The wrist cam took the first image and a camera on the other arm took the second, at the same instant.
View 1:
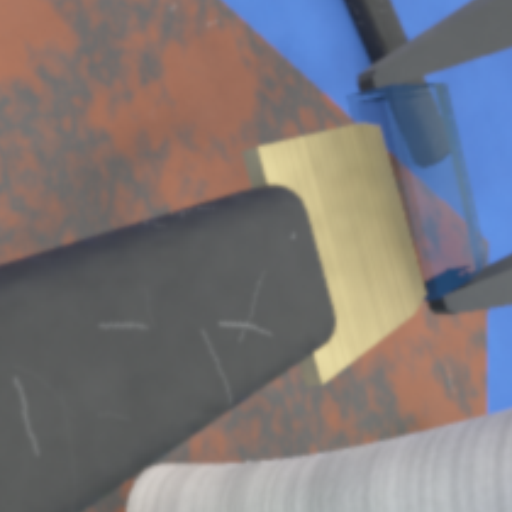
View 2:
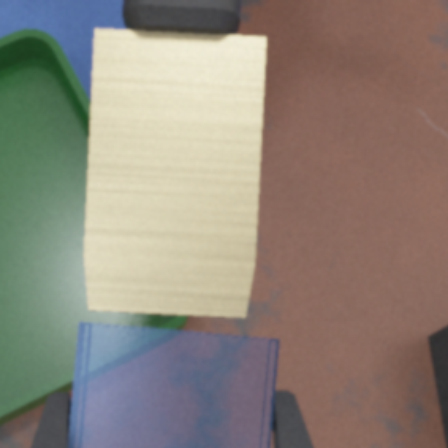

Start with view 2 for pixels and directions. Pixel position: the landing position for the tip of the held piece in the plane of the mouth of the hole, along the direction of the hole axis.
(165, 329)

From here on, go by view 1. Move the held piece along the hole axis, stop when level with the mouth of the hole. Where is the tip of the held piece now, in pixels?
(404, 208)

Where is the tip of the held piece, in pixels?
(399, 210)

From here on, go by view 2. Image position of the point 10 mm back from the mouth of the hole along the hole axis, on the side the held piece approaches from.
(185, 265)

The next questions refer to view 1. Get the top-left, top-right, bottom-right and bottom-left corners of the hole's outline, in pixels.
(356, 102), (383, 95), (427, 291), (400, 294)

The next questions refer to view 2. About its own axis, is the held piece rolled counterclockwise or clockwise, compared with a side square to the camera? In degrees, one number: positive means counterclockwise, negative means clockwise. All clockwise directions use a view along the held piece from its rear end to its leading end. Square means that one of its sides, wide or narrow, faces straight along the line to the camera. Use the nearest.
-2

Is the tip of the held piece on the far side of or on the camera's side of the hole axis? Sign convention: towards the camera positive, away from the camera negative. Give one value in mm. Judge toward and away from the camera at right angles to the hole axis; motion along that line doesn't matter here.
+1.2

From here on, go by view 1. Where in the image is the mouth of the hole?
(391, 195)

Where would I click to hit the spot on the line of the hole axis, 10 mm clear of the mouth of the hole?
(368, 202)

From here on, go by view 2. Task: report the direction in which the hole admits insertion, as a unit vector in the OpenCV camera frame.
[-0.09, 1.00, 0.01]

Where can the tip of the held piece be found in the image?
(167, 313)

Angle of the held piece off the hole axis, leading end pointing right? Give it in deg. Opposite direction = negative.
+2

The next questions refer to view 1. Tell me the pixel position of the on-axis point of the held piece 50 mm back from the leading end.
(249, 282)

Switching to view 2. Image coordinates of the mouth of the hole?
(180, 331)

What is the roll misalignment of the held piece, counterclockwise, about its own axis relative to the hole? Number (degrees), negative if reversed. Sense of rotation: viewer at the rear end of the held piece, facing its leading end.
+2

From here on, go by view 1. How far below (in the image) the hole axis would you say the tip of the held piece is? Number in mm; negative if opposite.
+2.3

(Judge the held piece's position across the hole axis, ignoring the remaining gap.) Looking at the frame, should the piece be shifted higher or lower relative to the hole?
Higher
